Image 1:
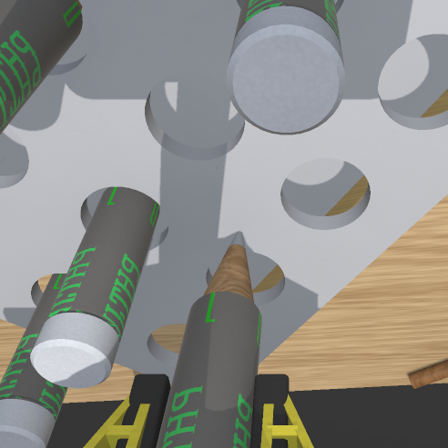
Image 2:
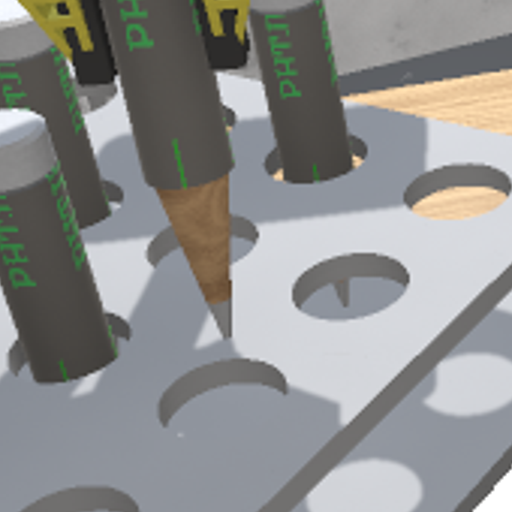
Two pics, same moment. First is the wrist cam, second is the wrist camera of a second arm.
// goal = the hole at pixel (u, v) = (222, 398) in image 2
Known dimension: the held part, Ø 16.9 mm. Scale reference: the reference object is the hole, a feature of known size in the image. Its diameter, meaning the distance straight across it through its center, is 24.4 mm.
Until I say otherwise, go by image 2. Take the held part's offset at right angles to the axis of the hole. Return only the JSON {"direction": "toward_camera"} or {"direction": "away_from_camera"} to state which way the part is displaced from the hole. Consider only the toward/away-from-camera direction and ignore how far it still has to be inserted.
{"direction": "away_from_camera"}
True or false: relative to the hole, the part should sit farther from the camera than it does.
False
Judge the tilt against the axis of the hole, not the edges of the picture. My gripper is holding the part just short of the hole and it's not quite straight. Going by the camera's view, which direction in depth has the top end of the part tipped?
Away from the camera
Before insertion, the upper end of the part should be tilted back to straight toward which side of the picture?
Left
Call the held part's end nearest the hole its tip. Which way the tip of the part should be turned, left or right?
It should be turned to the right.
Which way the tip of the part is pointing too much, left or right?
It points too much to the left.
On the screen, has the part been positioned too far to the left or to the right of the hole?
It has been positioned too far to the right.
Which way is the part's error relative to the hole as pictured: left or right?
Right
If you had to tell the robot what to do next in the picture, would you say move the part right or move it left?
I'd say move it left.
